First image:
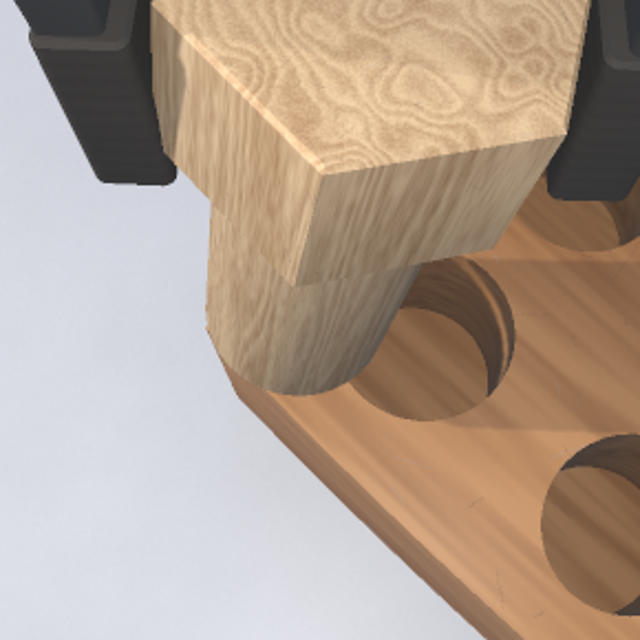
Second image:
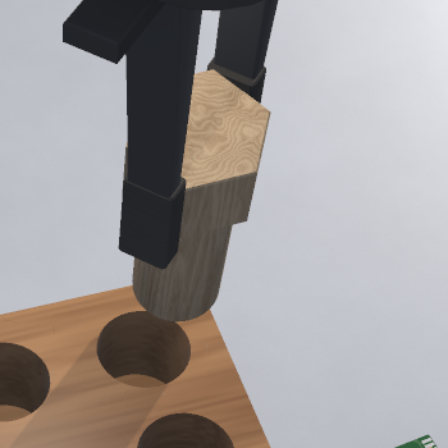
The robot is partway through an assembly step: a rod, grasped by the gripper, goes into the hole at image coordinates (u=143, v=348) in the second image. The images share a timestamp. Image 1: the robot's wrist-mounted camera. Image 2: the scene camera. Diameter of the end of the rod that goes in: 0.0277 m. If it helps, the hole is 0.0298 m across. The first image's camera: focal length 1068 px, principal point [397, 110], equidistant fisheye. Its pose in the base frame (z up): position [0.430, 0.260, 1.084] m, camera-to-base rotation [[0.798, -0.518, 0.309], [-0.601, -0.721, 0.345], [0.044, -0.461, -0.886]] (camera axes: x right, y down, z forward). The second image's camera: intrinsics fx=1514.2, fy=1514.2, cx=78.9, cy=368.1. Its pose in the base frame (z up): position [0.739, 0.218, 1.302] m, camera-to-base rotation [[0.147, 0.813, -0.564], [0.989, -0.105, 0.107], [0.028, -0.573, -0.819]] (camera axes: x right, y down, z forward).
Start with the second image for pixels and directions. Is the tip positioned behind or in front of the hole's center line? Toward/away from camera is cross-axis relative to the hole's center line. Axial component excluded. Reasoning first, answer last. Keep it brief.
The second image: tip at [175, 283], hole at [143, 348]
The first image: tip at [296, 309], hole at [424, 331]
Let g be the gap along the axis, d the offset away from the second image's camera, and s the offset to the right in the second image
s ≈ 7.6 mm
In the second image it looks 21.6 mm out along the axis: 0.59 g + 0.81 d - 0.01 s = 21.6
In the first image it looks -1.5 mm out along the axis: 0.28 g - 0.56 d + 0.78 s = -1.5
Solving: g = 11.0 mm, d = 18.8 mm
Final answer: Behind

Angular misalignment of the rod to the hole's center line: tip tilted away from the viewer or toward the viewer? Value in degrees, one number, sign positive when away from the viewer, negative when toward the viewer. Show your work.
If it were straight, the rod would be seen about 39° from end-on
It's seen about 30° from end-on
Its tail end leans 39 - 30 = 9° toward the viewer, so its tip points away from the viewer
Final answer: 9

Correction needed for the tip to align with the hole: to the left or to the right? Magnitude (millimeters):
Left, 7.6 mm
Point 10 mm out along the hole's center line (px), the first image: [428, 314]
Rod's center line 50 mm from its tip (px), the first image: [338, 154]
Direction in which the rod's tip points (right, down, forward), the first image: [-0.18, 0.51, 0.84]
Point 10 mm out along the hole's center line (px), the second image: [145, 329]
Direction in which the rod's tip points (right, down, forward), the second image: [-0.02, 0.45, 0.89]
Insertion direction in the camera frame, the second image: [-0.03, 0.57, 0.82]
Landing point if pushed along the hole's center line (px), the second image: [173, 304]
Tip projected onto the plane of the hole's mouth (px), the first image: [299, 328]

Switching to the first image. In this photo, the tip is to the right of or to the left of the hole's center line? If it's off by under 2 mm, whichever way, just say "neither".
Left

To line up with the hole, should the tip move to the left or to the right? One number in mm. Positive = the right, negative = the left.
20.3
